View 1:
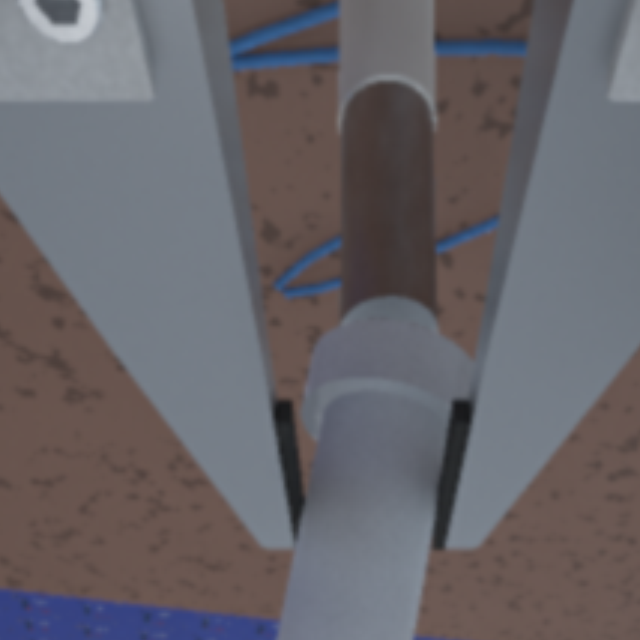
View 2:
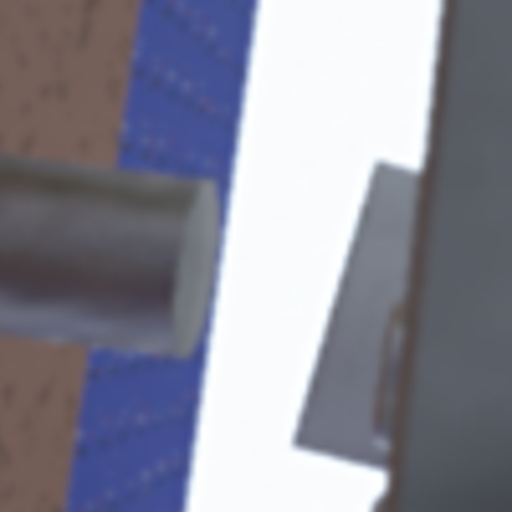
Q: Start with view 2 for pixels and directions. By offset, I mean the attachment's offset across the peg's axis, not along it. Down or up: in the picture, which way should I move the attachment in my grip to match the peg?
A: up
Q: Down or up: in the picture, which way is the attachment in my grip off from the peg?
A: down
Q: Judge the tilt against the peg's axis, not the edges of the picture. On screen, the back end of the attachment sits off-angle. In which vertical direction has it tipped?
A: Down
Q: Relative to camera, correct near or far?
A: Far
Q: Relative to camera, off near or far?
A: Near
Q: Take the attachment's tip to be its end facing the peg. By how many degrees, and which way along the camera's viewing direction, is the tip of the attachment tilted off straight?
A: 7° toward the camera
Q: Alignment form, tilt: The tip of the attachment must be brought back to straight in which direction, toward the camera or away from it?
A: The tip must be brought back 7° away from the camera.
